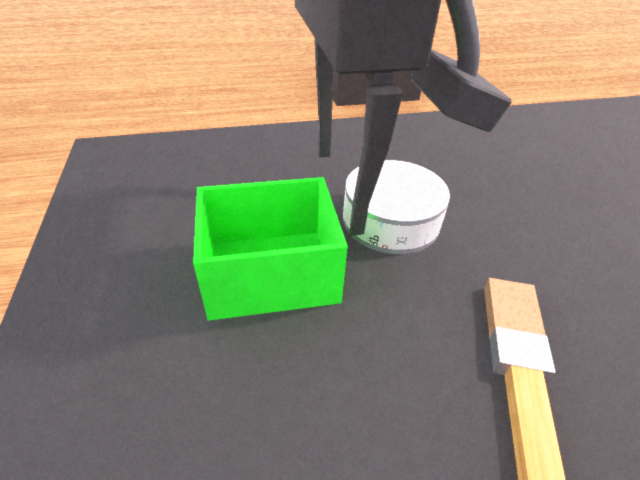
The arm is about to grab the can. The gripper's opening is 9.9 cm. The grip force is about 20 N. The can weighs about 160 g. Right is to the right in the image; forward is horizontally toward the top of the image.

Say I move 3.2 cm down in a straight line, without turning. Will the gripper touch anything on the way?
No
